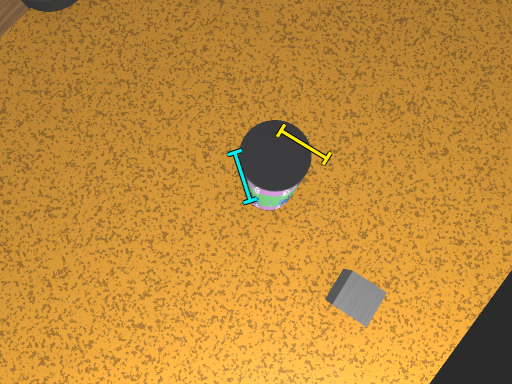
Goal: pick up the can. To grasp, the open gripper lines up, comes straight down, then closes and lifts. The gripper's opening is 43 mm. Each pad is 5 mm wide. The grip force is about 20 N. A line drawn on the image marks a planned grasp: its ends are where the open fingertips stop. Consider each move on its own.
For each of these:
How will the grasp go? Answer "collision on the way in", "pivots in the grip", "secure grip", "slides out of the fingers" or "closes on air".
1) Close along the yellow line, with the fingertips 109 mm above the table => collision on the way in
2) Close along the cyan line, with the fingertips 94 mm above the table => slides out of the fingers
